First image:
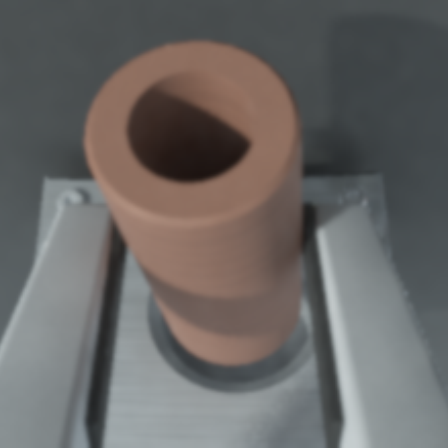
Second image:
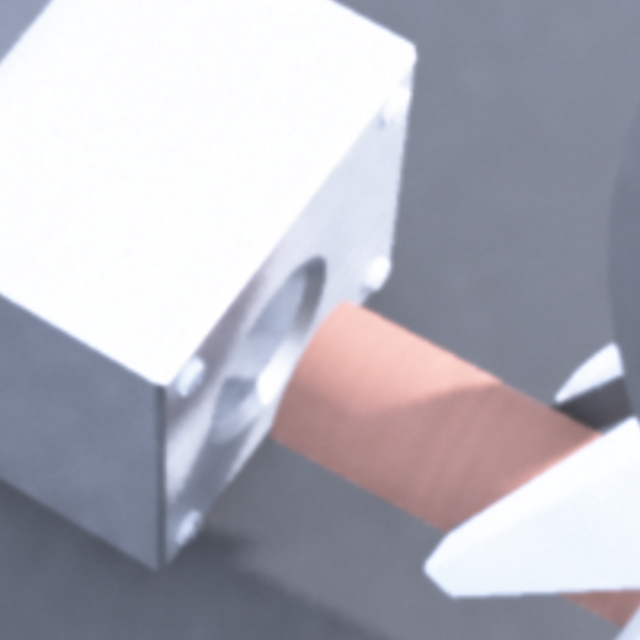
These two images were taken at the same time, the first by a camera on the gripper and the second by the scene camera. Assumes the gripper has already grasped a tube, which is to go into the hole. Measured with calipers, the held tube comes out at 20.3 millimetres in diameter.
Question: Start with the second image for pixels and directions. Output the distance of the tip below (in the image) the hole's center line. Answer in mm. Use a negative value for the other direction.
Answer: -0.5

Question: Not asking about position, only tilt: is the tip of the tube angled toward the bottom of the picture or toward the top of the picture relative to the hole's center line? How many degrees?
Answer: 1 deg down

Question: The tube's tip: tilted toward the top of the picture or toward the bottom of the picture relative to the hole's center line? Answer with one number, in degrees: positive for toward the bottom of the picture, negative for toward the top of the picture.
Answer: +1

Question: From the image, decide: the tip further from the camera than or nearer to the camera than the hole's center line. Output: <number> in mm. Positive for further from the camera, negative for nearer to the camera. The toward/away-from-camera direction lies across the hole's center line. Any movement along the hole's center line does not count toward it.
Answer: -0.2

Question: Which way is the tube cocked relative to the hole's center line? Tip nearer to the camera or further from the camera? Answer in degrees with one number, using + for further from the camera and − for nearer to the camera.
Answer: -3
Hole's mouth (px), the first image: (236, 309)
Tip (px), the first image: (233, 301)
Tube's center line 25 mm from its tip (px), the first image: (219, 243)
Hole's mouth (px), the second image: (269, 350)
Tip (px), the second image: (310, 370)
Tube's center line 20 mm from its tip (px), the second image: (445, 442)
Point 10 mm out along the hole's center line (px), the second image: (334, 388)
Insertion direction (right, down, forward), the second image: [-0.84, -0.50, 0.22]
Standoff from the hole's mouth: 6.1 mm
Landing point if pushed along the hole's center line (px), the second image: (270, 347)
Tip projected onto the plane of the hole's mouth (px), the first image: (234, 311)
